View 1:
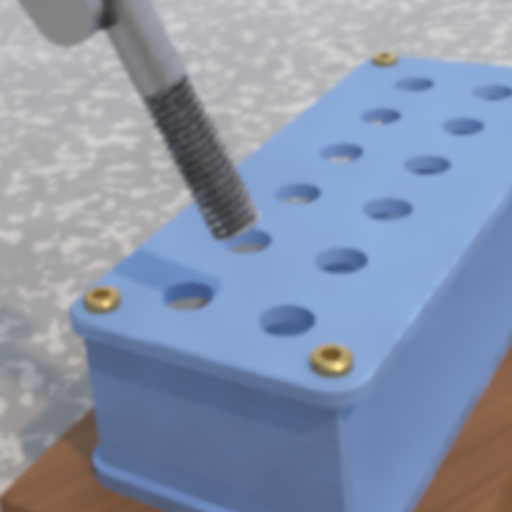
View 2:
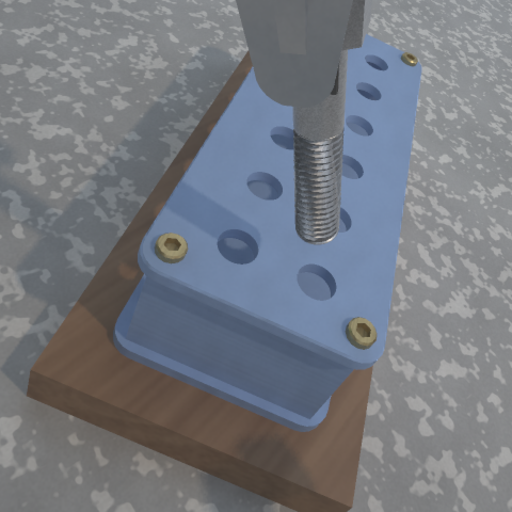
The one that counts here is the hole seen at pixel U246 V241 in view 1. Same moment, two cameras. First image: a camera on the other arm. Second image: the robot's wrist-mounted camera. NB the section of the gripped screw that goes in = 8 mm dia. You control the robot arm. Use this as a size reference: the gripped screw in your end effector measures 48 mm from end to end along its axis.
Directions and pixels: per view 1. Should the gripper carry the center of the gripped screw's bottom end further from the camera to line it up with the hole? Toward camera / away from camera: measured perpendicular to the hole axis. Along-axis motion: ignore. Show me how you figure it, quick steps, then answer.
View 1: leading end at [237, 227], hole at [246, 241]
View 2: leading end at [317, 228], hole at [264, 185]
Let g be the gap along the axis, d the offset away from view 1's camera, and s the offset to the right in view 1
s ≈ -1.2 mm
In view 1 it looks 2.0 mm out along the axis: 0.88 g + 0.48 d = 2.0
In view 2 it looks 11.8 mm across the axis (right is positive): -0.54 d + 0.84 s = 11.8
Solving: g = 15.2 mm, d = -23.7 mm
Answer: yes
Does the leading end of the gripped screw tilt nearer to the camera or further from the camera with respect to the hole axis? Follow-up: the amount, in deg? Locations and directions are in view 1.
nearer, 7°
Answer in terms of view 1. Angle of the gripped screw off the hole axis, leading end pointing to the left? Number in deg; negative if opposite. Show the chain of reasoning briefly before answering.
Leading end at [237, 227]
30 mm back along its center line: [143, 45]
If it were straight, that would be at [216, 31]
The difference has a component of 75.7 px to the left
At about 7.23 px/mm, that's 75.7 / 7.23 = 10.5 mm
Its tail end leans asin(10.5 / 30) = 20° that way, so its leading end points to the right
Answer: -20
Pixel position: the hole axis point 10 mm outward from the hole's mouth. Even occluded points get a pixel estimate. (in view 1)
[241, 187]
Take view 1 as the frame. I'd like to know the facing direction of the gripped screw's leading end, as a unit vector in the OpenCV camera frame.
[0.46, 0.88, 0.15]
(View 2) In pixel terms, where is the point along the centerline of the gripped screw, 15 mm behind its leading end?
[318, 167]
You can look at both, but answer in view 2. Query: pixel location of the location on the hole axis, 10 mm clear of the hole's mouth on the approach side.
[280, 154]
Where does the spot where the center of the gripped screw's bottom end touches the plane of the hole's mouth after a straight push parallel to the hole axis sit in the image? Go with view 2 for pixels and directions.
[288, 276]
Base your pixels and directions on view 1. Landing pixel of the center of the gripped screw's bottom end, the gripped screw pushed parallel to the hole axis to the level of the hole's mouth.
[246, 317]
